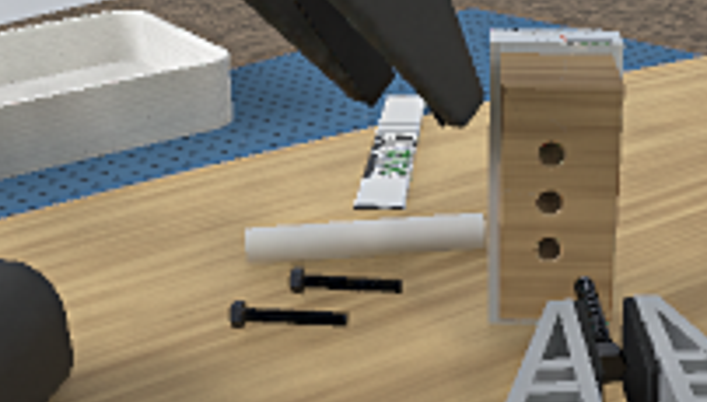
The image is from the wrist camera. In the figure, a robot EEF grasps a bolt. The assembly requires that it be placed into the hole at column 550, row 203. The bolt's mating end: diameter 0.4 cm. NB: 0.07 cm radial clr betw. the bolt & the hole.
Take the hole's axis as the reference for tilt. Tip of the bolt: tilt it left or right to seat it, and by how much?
Right by 3°
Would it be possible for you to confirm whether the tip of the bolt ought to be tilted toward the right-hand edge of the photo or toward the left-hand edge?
It ought to be tilted toward the right-hand edge.
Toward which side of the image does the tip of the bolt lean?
Left
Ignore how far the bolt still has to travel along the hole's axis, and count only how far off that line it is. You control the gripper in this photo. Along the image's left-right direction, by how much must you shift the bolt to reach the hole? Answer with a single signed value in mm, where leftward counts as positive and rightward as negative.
+4 mm
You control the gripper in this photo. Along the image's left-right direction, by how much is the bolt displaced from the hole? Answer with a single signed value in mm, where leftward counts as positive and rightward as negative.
-4 mm
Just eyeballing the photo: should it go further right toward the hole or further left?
It should go further left.
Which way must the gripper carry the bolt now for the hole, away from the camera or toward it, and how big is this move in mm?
Toward the camera, 4 mm.
